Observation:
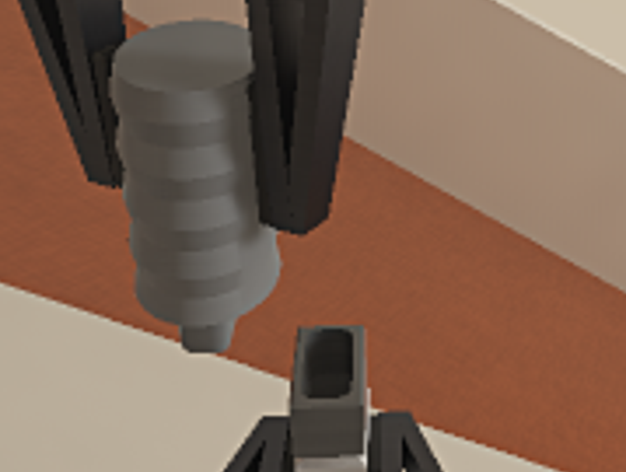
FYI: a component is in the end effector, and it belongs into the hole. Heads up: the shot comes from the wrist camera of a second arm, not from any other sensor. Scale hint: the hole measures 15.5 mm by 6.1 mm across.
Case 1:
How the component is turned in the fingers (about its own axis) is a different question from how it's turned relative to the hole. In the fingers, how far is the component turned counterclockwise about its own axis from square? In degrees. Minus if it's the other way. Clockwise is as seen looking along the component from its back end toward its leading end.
28.3

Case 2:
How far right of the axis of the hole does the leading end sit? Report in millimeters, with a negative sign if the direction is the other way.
-13

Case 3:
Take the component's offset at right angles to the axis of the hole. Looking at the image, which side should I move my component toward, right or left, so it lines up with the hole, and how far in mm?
Right, 13 mm

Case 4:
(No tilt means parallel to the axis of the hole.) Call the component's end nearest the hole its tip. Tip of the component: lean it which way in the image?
Right

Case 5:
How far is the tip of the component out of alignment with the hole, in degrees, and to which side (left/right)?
3.0 degrees, left

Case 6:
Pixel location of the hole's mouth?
(328, 362)

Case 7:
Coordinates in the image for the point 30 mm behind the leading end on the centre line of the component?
(192, 74)

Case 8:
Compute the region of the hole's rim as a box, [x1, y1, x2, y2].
[299, 328, 354, 399]

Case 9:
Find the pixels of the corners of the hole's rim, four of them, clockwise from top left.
(306, 329), (354, 328), (351, 397), (299, 399)

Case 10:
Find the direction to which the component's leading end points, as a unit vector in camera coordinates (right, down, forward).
[-0.06, 0.83, 0.56]

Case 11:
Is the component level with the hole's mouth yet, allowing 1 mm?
No

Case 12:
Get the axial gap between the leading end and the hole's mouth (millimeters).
7 mm

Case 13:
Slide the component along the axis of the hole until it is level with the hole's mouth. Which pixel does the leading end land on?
(220, 367)

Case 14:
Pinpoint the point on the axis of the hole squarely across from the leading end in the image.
(324, 315)

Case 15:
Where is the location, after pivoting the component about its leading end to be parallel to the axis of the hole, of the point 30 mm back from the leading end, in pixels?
(177, 74)
